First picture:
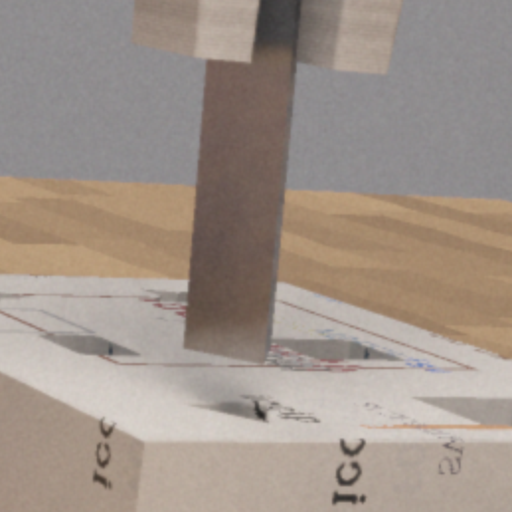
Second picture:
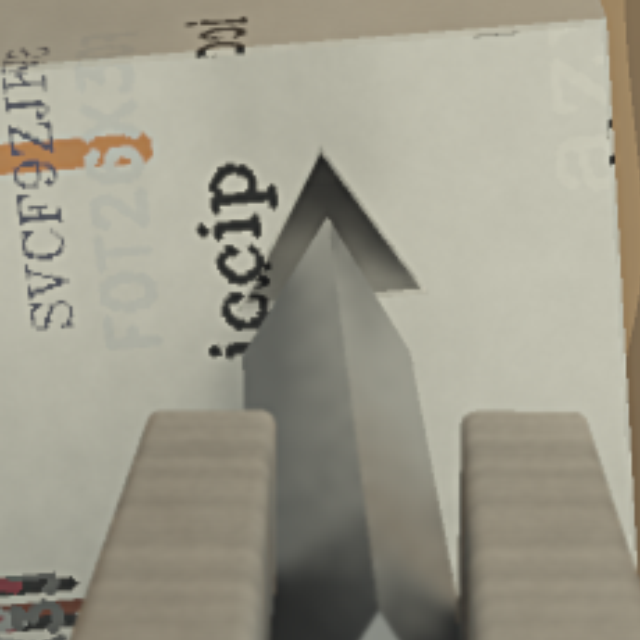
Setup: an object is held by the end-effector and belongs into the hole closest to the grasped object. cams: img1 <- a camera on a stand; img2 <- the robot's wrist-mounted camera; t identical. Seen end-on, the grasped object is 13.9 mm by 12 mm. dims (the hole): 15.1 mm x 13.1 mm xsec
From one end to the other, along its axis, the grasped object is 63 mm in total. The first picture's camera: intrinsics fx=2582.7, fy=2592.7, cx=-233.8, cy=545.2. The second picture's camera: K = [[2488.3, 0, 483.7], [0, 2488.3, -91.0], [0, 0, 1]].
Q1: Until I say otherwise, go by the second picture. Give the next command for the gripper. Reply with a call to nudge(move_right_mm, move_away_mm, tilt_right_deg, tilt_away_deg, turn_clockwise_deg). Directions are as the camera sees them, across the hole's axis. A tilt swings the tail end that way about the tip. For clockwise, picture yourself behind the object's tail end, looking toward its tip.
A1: nudge(0.1, -2.0, -3, 0, -5)

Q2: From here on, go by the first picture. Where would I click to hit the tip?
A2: (239, 353)

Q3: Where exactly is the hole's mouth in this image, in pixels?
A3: (237, 409)

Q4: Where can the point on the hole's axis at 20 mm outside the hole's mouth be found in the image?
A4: (255, 269)

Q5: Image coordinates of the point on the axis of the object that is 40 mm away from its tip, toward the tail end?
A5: (264, 68)

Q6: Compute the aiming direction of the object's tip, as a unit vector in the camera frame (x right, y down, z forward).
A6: [-0.04, 0.96, 0.27]

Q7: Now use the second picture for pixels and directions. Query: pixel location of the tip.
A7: (326, 308)

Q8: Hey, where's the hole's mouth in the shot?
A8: (328, 250)

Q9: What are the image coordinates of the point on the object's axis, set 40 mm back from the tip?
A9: (355, 545)

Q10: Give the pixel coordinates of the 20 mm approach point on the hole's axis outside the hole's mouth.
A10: (327, 348)

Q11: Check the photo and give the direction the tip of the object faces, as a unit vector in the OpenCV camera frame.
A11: [-0.11, -0.24, 0.96]

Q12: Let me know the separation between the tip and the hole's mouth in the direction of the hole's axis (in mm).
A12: 7.7 mm

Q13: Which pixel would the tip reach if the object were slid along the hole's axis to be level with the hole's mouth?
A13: (327, 272)

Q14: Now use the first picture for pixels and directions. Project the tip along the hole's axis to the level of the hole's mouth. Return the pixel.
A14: (232, 406)
